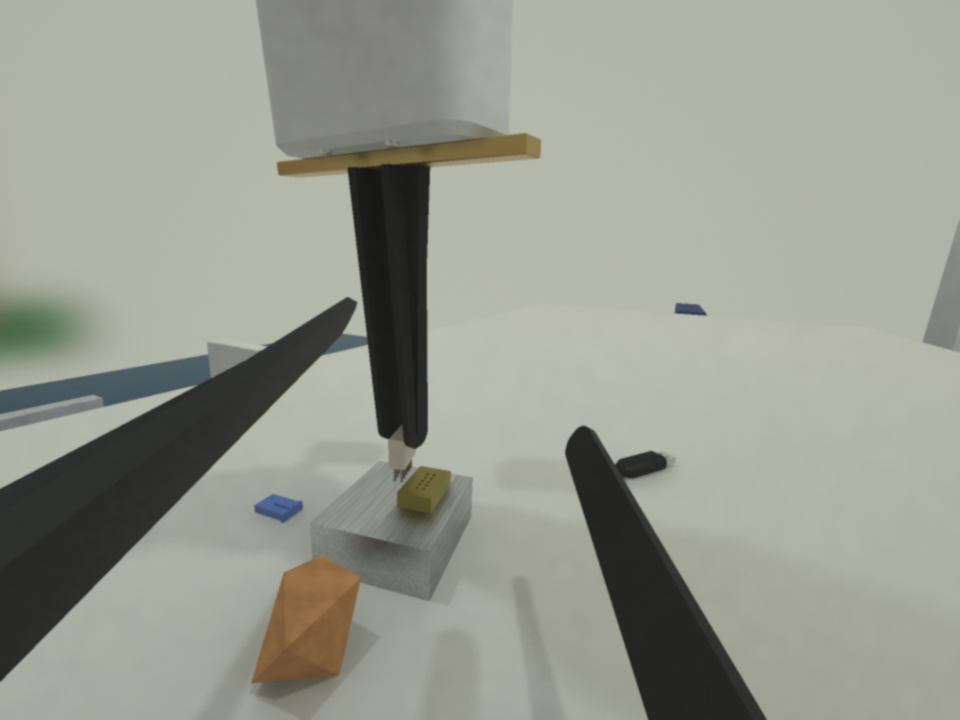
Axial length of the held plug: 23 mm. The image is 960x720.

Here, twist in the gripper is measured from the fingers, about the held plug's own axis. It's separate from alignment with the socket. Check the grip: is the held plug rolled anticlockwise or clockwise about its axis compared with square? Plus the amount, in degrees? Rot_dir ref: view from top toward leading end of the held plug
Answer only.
22° anticlockwise

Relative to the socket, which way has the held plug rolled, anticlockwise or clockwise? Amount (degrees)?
6° anticlockwise

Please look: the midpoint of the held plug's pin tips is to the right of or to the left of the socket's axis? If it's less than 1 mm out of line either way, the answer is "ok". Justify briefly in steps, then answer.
Leading end at (403, 473), socket at (425, 481)
Gap along the axis ≈ 2.0 mm
Pushed straight in, it lands at (403, 477)
Its miss has a component of 22.3 px to the left
Scale that way ≈ 1.99 px/mm
Offset = 22.3 / 1.99 = 11.2 mm
So: left

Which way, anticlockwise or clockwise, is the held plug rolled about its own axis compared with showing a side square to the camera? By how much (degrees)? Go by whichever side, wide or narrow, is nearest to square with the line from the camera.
20° clockwise

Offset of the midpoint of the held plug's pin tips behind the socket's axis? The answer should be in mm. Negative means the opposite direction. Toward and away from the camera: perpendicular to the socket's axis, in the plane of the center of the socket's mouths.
4.5

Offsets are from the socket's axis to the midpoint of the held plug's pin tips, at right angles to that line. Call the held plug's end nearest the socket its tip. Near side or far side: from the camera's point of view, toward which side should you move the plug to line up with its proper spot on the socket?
Near side
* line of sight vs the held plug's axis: 59°
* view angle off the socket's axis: 60°
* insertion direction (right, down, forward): [-0.03, 0.97, 0.24]
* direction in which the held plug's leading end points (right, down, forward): [-0.04, 0.96, 0.27]
